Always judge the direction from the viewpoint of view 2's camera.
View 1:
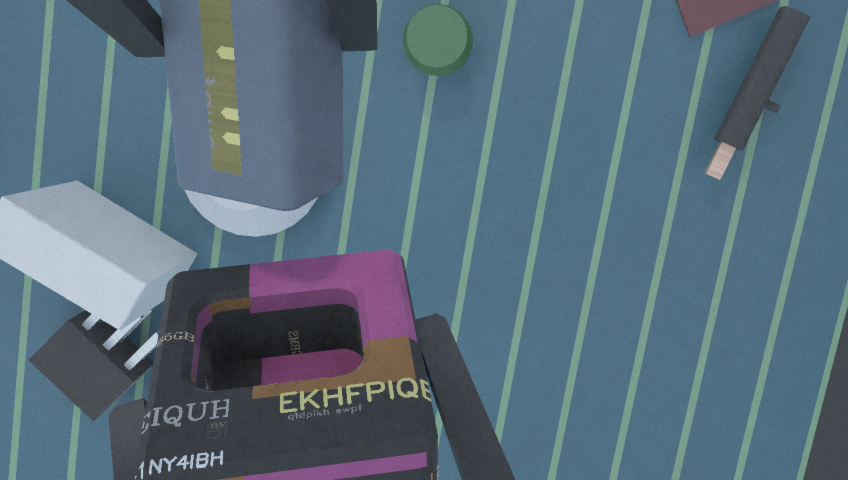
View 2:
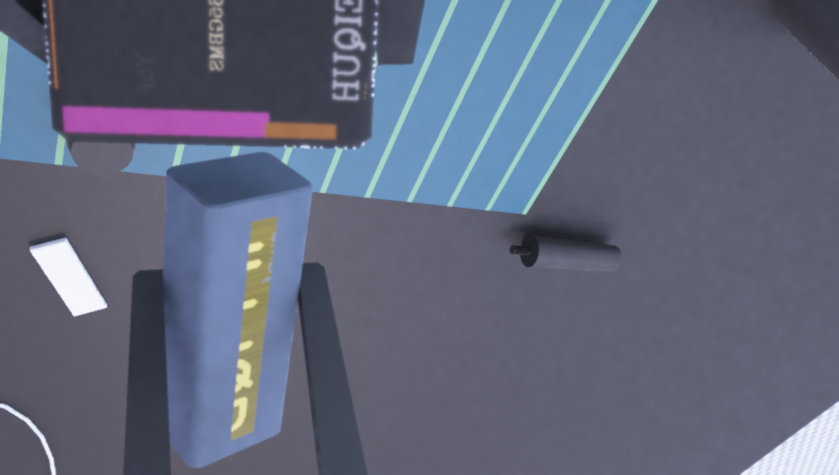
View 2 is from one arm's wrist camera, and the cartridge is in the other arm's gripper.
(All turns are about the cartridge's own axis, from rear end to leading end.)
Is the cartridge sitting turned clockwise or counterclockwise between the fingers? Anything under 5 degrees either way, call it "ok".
counterclockwise

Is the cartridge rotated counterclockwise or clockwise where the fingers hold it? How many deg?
26 degrees counterclockwise
